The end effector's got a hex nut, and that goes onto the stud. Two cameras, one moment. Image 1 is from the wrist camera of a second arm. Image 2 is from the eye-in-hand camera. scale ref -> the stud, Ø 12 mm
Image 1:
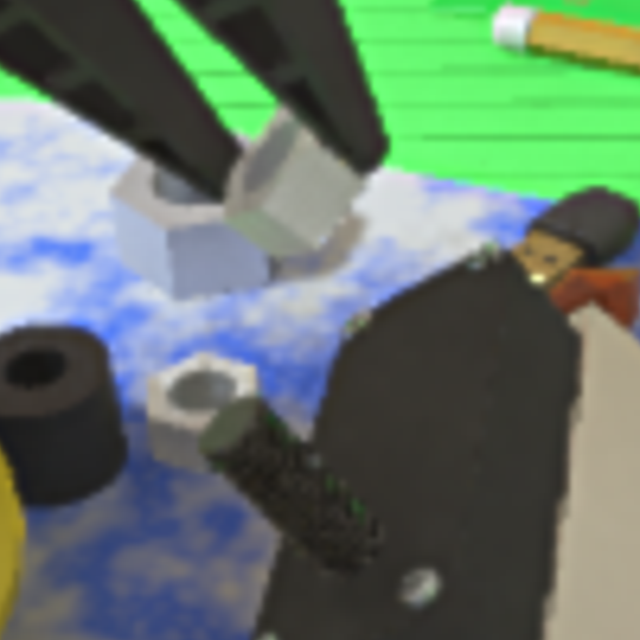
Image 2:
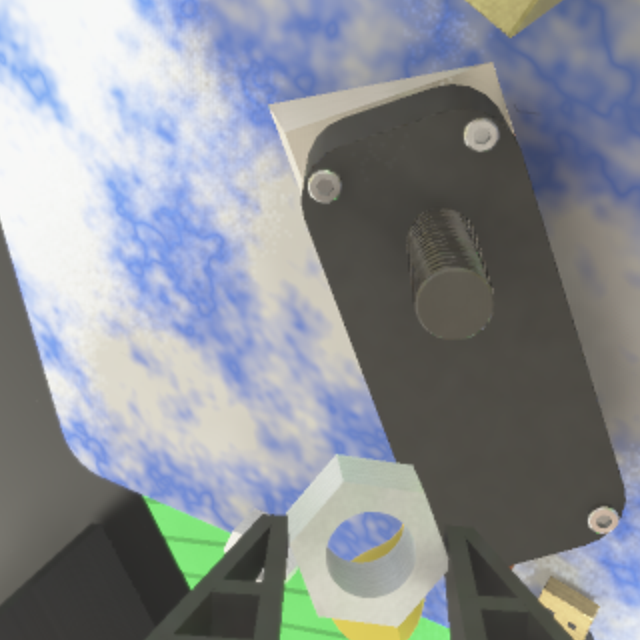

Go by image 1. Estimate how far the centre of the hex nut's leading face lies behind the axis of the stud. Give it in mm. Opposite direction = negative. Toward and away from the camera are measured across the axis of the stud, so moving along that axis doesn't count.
7.0

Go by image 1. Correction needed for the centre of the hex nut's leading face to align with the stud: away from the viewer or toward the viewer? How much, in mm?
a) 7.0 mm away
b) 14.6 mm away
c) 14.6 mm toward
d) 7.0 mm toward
d

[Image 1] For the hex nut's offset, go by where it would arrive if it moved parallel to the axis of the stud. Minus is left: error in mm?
30.9 mm

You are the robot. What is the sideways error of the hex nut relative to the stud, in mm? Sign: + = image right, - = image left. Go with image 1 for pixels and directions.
+30.9 mm

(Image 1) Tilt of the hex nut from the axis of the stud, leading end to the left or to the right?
Right

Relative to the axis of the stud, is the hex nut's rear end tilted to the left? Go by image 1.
Yes

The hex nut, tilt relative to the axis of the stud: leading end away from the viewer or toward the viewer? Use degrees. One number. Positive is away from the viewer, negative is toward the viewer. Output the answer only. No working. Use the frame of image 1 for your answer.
1

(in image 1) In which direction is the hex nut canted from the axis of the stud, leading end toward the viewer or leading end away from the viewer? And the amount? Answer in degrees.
Away, 1°
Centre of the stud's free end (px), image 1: [228, 422]
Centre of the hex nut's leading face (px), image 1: [326, 197]
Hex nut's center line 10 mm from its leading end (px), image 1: [271, 156]
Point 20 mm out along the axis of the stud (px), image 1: [132, 322]
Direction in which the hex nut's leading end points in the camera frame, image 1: [0.76, 0.50, 0.43]
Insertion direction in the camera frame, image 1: [0.62, 0.66, 0.42]
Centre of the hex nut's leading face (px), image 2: [362, 522]
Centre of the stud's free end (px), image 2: [455, 305]
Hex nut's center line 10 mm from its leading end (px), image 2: [370, 554]
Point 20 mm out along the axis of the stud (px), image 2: [468, 368]
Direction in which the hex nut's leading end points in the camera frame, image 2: [-0.07, -0.14, 0.99]
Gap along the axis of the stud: 12.0 mm
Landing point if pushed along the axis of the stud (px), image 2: [361, 476]
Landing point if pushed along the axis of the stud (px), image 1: [379, 258]

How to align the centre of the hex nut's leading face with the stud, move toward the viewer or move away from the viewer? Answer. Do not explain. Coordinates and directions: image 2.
Toward

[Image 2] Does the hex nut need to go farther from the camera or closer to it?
Closer to the camera, by 27.3 mm.
